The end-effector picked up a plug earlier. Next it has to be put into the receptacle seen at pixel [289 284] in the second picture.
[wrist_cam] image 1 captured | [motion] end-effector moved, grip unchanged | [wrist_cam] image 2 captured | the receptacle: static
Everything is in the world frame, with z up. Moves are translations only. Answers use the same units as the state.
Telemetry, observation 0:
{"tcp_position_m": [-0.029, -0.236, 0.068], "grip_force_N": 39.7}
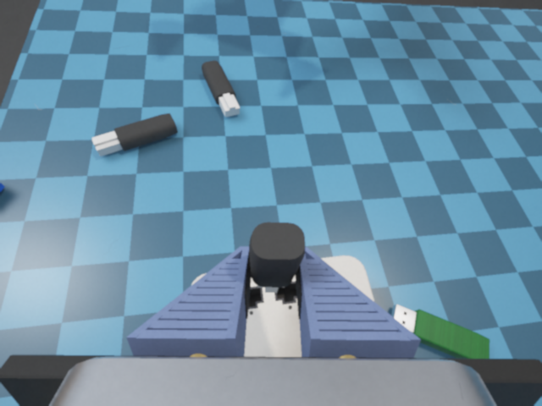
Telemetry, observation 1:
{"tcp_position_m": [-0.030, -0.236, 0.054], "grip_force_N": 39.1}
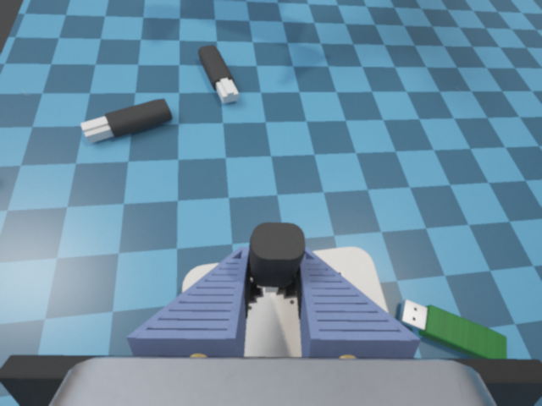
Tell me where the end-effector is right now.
[-0.030, -0.236, 0.054]

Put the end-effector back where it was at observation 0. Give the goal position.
[-0.029, -0.236, 0.068]

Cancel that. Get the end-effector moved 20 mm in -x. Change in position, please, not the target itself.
[-0.020, 0.000, 0.000]
